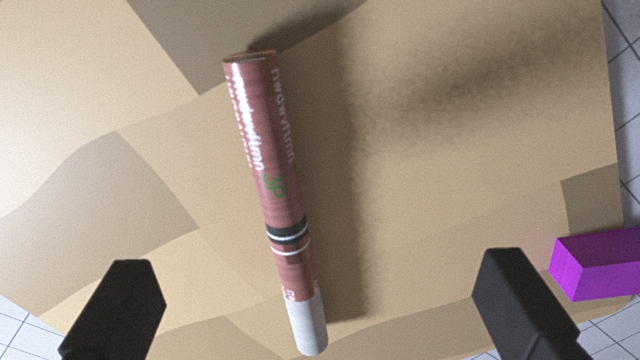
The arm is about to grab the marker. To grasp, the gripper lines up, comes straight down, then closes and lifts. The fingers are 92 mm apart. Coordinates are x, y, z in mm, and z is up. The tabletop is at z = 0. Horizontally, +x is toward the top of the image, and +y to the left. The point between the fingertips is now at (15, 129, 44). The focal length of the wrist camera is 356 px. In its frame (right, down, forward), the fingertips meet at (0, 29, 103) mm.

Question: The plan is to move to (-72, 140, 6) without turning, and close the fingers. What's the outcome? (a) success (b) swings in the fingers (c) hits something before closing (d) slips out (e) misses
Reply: a

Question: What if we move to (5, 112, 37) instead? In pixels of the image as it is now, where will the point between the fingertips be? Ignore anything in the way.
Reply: (369, 281)
